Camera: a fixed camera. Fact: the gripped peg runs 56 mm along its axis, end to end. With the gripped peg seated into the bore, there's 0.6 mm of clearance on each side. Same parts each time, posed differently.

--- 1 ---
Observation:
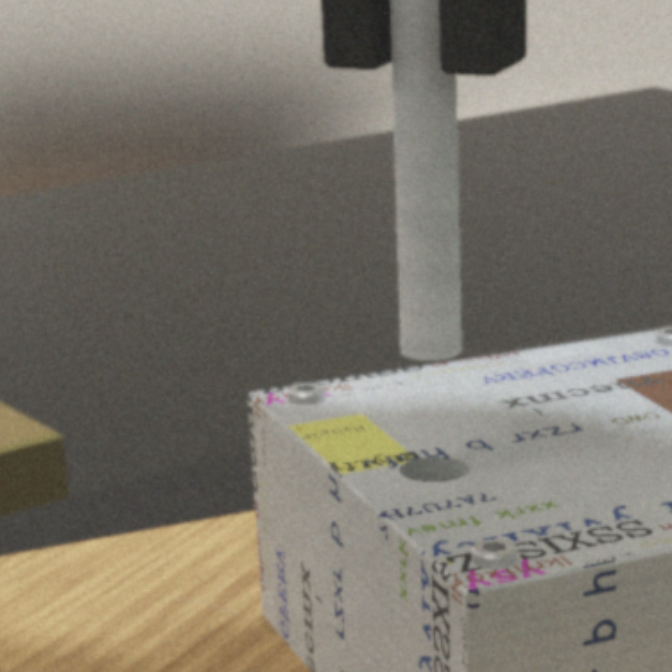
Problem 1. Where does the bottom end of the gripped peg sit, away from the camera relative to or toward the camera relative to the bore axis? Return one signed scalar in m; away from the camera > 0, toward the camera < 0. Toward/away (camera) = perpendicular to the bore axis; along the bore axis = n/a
0.0000

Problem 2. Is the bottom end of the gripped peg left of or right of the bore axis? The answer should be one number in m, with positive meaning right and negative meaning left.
0.0000
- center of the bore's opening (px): (434, 469)

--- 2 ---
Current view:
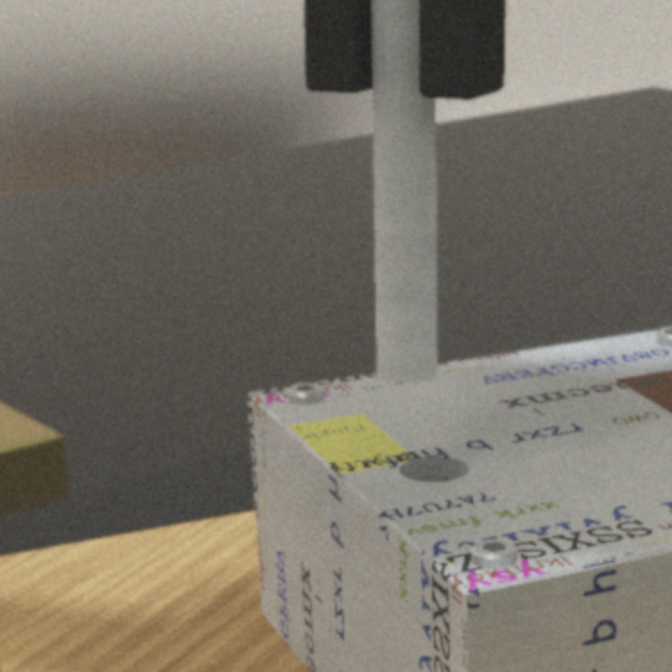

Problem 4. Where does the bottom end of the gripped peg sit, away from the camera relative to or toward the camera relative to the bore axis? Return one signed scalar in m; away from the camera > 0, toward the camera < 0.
0.0016

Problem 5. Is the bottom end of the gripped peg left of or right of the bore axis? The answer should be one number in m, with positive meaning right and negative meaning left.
-0.0026
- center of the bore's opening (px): (434, 469)

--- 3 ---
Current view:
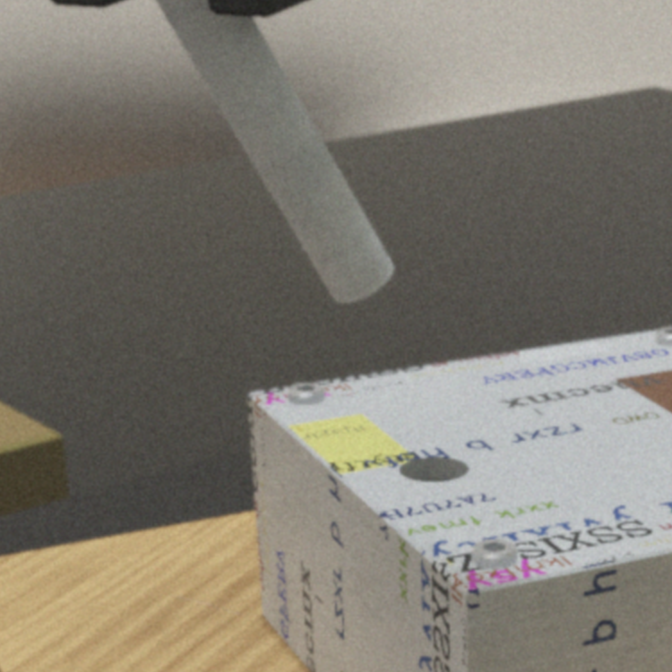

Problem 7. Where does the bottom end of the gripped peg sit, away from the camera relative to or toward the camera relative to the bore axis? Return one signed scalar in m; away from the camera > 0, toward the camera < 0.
-0.0190

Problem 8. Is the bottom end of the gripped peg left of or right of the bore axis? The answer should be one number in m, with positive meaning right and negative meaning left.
-0.0065
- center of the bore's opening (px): (434, 469)

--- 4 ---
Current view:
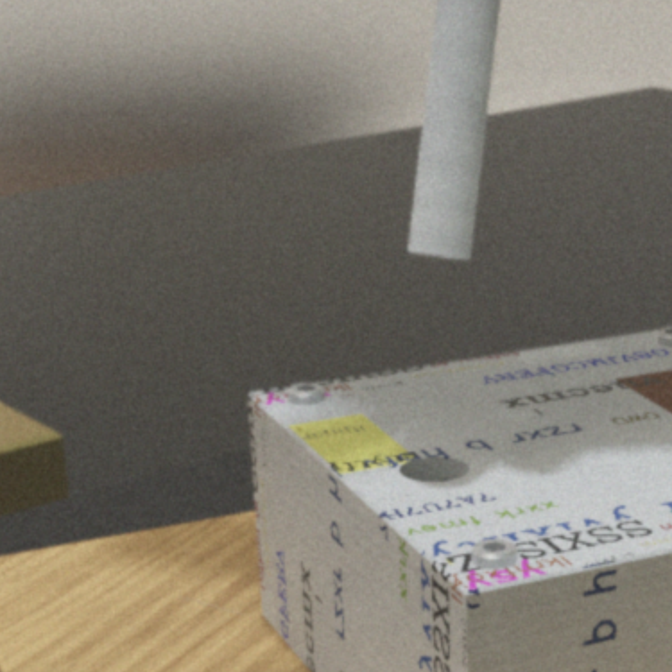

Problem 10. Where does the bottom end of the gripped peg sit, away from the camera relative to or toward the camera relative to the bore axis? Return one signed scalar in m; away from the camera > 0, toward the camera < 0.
-0.0012

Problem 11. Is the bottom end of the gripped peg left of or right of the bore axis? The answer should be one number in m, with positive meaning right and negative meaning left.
0.0010
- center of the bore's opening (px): (434, 469)

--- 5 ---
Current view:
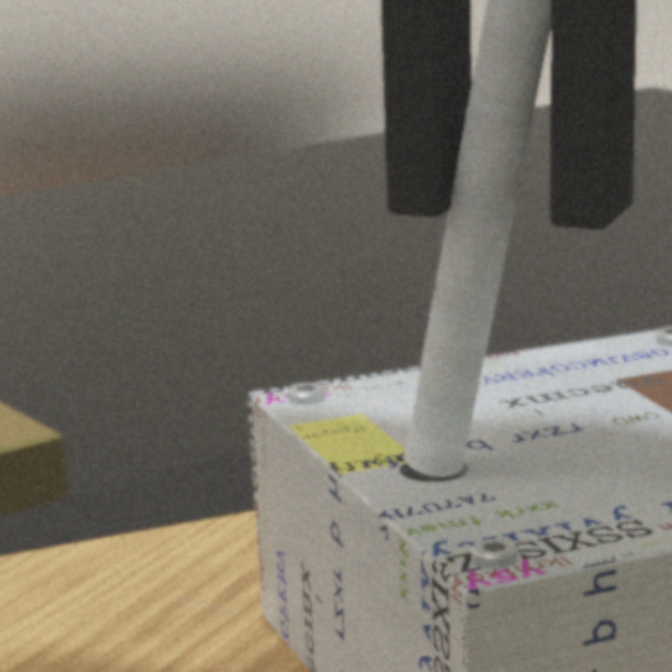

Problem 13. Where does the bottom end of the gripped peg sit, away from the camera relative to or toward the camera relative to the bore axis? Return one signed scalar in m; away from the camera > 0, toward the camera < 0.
0.0002

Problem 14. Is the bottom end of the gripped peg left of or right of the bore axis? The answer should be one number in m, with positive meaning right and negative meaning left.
0.0000
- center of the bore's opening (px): (434, 469)

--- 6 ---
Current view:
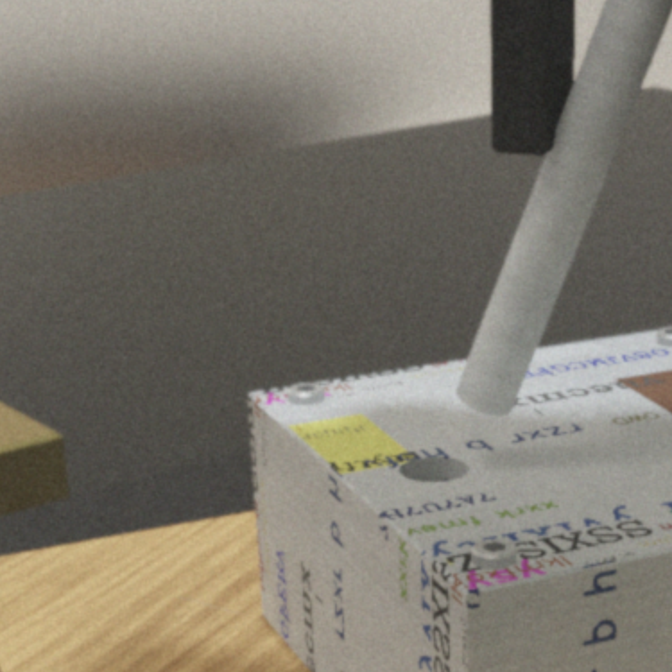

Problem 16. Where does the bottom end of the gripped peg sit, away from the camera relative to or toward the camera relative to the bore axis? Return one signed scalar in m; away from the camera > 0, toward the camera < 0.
0.0012

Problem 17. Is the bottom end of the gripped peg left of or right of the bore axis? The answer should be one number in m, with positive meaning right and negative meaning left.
0.0055
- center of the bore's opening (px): (434, 469)

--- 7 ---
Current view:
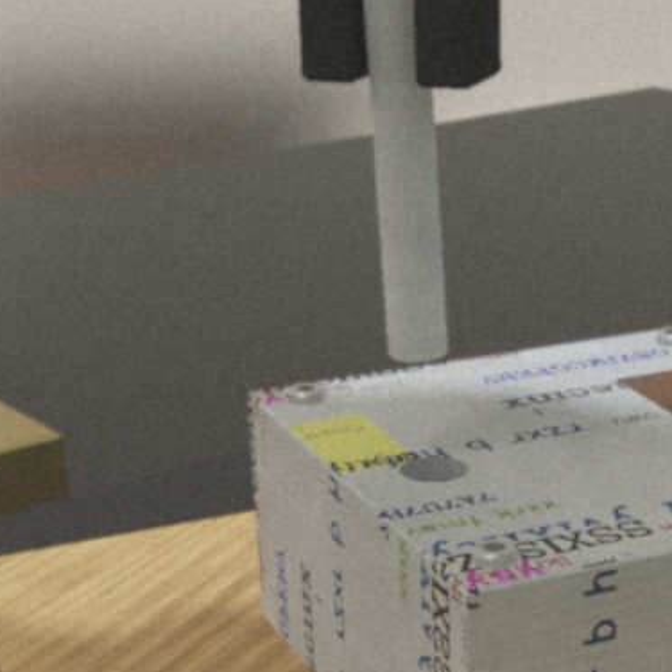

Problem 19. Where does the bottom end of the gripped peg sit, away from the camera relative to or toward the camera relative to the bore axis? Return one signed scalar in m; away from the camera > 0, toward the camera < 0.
0.0059

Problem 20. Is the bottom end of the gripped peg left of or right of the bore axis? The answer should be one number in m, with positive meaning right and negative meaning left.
-0.0014
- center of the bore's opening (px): (434, 469)

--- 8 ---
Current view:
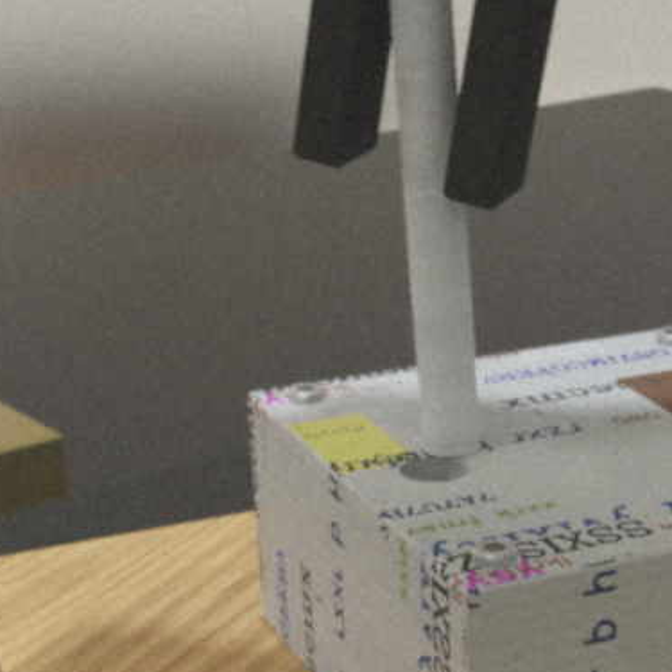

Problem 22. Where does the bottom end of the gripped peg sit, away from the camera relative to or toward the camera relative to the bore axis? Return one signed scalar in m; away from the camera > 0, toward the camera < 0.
0.0061

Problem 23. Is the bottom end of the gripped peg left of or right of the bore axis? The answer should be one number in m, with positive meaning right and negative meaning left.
0.0020
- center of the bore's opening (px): (434, 469)
